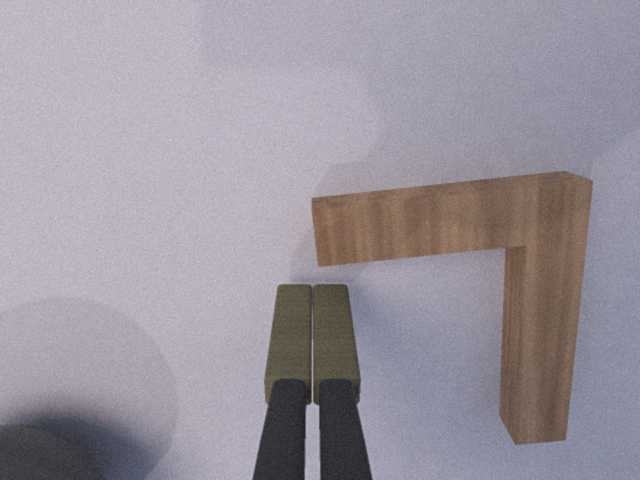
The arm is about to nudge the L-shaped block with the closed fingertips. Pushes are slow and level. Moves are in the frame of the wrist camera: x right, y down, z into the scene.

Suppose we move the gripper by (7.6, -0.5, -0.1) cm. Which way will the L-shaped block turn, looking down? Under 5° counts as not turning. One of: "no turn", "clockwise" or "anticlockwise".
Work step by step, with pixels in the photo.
The push goes from (312, 295) to (578, 278).
In the photo, it goes mostly right.
The center of mass is at (491, 280).
The push's line passes through the center of mass.
Pushing right, through the center of mass, slides it with almost no turn.
Answer: no turn

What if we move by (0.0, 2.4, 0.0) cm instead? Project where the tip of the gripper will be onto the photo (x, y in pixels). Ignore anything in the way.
(312, 380)
